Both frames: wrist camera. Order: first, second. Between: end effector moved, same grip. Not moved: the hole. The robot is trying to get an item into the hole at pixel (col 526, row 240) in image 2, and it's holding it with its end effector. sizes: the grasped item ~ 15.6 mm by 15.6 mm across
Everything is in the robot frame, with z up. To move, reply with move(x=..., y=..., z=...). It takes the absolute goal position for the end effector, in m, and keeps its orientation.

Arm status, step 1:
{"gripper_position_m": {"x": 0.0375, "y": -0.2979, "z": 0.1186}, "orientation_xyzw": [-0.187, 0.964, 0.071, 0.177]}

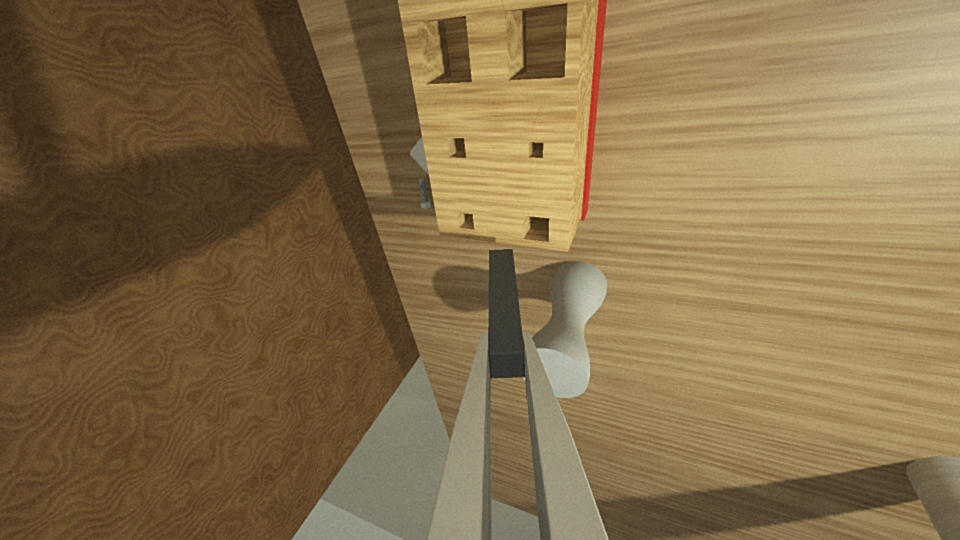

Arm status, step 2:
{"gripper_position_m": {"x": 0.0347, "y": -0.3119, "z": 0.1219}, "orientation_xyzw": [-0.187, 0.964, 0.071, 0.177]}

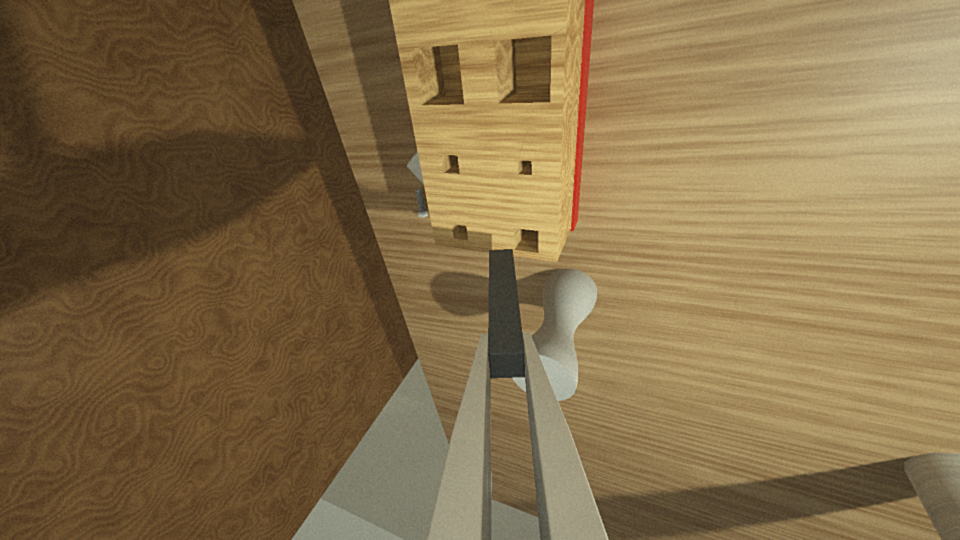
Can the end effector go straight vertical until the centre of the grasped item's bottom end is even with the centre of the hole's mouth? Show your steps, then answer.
Now at {"x": 0.0347, "y": -0.3119, "z": 0.1219}
Move by {"x": 0.0000, "y": 0.0000, "z": -0.0209}
x: 0.0347 + 0.0000 = 0.0347
y: -0.3119 + 0.0000 = -0.3119
z: 0.1219 - 0.0209 = 0.1010
Answer: move(x=0.0347, y=-0.3119, z=0.1010)

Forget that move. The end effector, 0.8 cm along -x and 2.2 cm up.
move(x=0.0267, y=-0.3119, z=0.1439)

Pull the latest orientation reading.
[-0.187, 0.964, 0.071, 0.177]
